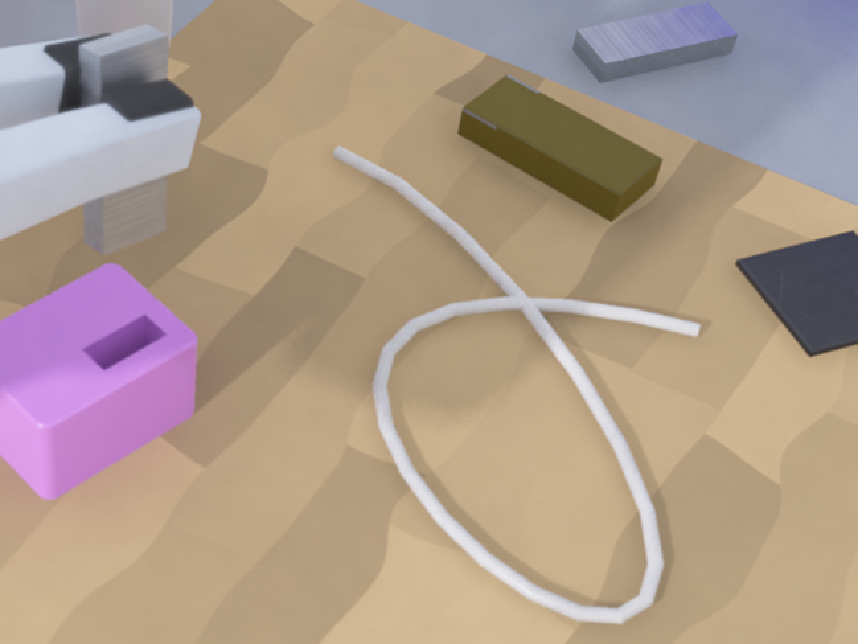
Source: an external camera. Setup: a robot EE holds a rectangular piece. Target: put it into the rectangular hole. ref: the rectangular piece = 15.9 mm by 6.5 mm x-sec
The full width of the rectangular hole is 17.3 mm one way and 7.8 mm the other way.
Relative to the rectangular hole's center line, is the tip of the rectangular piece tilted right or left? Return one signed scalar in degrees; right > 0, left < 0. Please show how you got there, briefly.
Tip at [125, 236]
30 mm back along its center line: [124, 99]
If it were straight, that would be at [124, 118]
The difference has a component of 0.3 px left
At about 5.27 px/mm, that's 0.3 / 5.27 = 0.1 mm
Its top leans asin(0.1 / 30) = 0° that way
=> 0

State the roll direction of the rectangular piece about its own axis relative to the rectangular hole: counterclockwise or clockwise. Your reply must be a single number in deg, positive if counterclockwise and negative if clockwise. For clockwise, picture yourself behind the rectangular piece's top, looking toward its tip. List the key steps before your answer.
Across its tip, its midline runs from [94, 249] to [156, 224]
Matched to the rectangular hole, that would run from [94, 249] to [156, 224]
So it's rolled about 0°
=> 0

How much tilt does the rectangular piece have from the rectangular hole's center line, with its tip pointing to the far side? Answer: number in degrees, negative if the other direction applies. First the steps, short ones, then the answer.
If it were straight, the rectangular piece would be seen about 47° from end-on
It's seen about 60° from end-on
Its top leans 60 - 47 = 13° to the far side, so its tip points to the near side
=> -13

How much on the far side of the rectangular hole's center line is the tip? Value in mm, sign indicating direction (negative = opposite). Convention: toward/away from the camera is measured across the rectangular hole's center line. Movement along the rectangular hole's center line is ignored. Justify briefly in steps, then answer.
Tip at [125, 236], rectangular hole at [124, 342]
Gap along the axis ≈ 28.0 mm
Pushed straight in, it lands at [125, 332]
Its miss has a component of 9.1 px to the far side
Scale that way ≈ 3.36 px/mm
Offset = 9.1 / 3.36 = 2.7 mm
=> 2.7
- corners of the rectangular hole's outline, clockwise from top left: [81, 349], [144, 314], [167, 334], [104, 370]
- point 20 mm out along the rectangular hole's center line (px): [124, 274]
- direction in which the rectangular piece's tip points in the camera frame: [-0.01, 0.78, 0.62]
